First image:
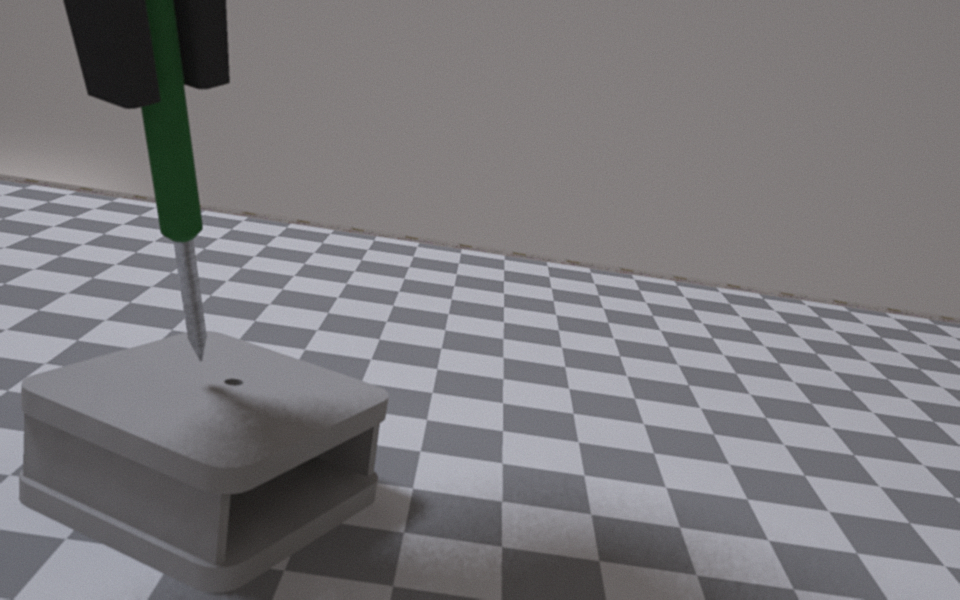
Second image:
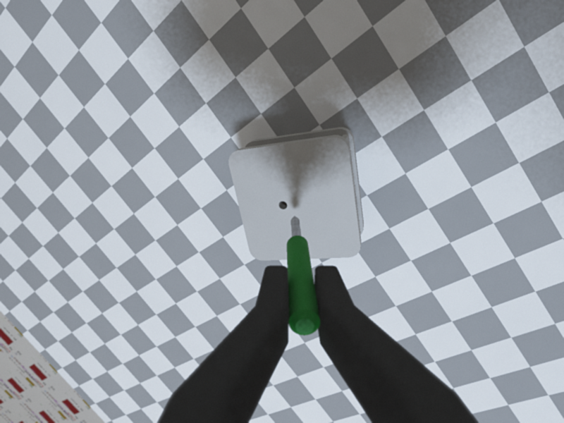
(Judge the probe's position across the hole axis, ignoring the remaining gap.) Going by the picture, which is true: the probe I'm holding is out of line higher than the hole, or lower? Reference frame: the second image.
lower
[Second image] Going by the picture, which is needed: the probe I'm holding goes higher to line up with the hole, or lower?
higher
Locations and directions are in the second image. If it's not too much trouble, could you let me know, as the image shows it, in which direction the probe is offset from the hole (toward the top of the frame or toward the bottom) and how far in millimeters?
Toward the bottom of the frame, 3.2 mm
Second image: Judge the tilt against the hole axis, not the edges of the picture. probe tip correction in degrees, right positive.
15
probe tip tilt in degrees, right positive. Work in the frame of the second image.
-15
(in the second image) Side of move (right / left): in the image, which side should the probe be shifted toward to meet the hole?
Left
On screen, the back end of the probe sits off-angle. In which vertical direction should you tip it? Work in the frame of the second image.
Down
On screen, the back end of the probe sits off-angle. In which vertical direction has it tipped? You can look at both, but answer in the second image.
Up
